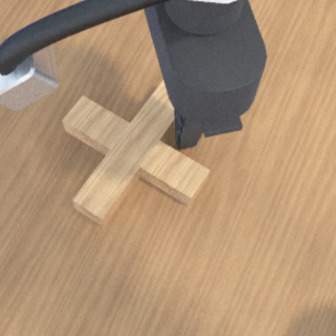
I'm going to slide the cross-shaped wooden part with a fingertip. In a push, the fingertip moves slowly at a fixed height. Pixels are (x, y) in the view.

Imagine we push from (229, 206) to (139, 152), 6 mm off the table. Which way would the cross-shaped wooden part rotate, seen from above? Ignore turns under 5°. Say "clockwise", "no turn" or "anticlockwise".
no turn
